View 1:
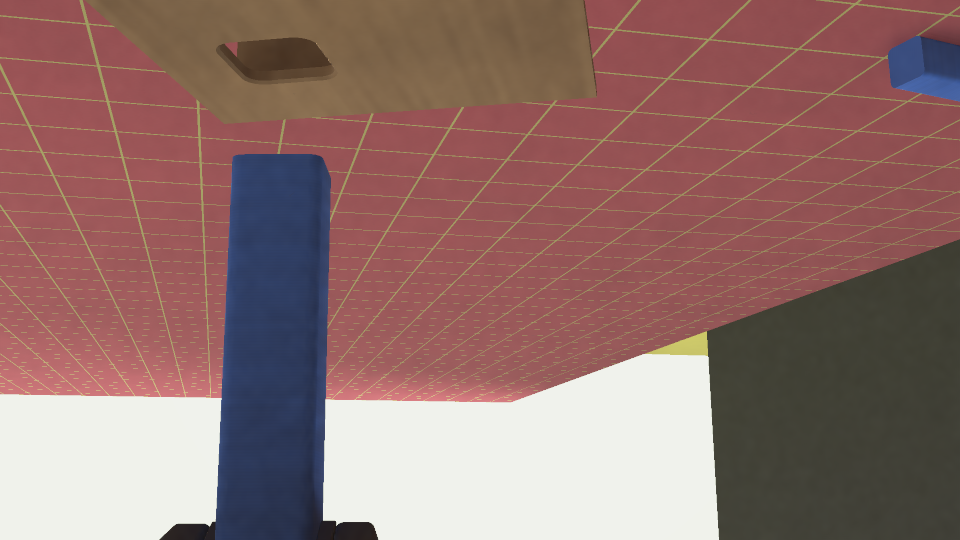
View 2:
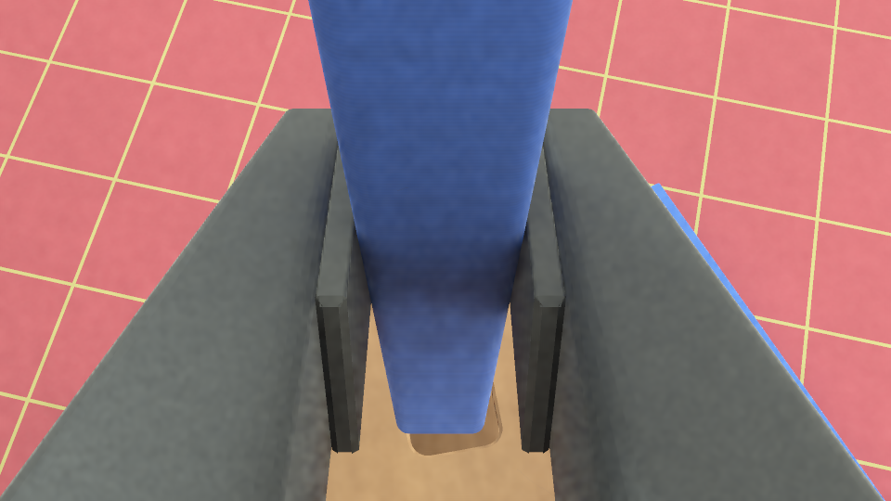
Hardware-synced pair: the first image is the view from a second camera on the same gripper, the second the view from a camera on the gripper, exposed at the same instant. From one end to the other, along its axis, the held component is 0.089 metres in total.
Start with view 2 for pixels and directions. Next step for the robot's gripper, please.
Roll the held component 10° counterclockwise, as seen from its rear end. Shift the held component 1.2 mm right and 1.2 mm up in the image. Then guide it straight in.
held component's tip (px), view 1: (283, 168)
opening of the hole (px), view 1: (278, 62)
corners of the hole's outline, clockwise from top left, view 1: (213, 45), (309, 37), (338, 77), (250, 84)
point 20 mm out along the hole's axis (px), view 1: (272, 228)
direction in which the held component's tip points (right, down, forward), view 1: [-0.01, -0.97, 0.22]
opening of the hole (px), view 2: (450, 405)
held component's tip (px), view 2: (440, 390)
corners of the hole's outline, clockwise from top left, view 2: (398, 370), (485, 355), (502, 441), (413, 458)
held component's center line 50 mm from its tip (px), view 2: (440, 207)
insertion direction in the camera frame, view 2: [0.00, 0.37, 0.93]
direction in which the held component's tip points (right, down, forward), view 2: [0.00, 0.37, 0.93]
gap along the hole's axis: 13.4 mm
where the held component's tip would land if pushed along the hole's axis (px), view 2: (440, 415)
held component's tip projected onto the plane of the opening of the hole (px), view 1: (287, 57)
